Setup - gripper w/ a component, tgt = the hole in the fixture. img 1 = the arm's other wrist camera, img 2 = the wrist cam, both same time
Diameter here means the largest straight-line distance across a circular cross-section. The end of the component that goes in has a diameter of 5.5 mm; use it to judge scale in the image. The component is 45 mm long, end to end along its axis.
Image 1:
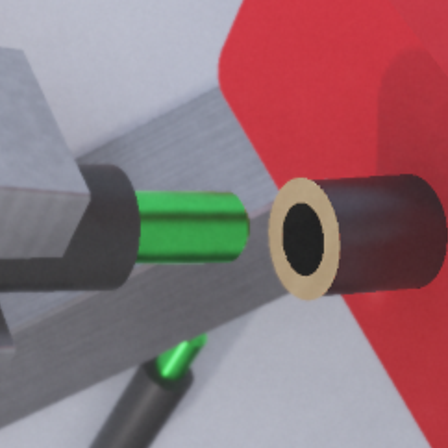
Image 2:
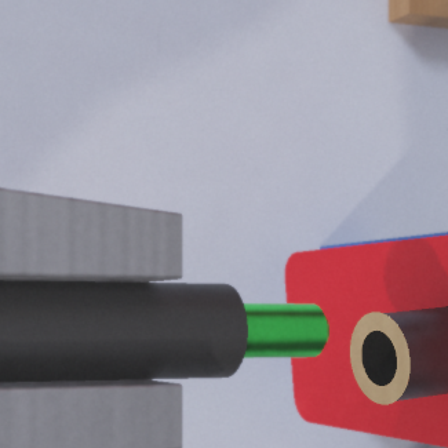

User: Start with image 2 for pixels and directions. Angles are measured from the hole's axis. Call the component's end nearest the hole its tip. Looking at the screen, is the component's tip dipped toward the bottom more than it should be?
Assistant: Yes
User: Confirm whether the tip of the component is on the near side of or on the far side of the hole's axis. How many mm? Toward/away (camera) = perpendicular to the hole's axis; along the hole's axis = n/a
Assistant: near side, 1.8 mm
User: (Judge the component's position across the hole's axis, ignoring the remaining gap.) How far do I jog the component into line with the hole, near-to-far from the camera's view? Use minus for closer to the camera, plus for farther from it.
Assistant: +1.8 mm
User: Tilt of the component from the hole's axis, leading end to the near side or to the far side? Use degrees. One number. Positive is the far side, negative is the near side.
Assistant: 1
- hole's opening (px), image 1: x=303, y=239
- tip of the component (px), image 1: x=235, y=227
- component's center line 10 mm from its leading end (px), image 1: x=119, y=227
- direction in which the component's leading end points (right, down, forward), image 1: [0.95, 0.00, 0.33]
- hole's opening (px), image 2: x=379, y=358
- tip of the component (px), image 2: x=318, y=330
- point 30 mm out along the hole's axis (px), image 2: x=121, y=390
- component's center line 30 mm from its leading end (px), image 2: x=42, y=331
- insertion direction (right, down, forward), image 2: [0.94, -0.09, 0.32]
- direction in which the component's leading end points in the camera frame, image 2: [0.95, 0.00, 0.33]
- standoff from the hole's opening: 8.2 mm
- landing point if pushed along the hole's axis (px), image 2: x=385, y=323
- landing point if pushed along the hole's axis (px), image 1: x=329, y=220
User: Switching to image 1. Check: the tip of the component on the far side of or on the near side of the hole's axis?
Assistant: near side
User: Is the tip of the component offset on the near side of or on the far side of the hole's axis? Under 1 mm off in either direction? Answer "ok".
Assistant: near side
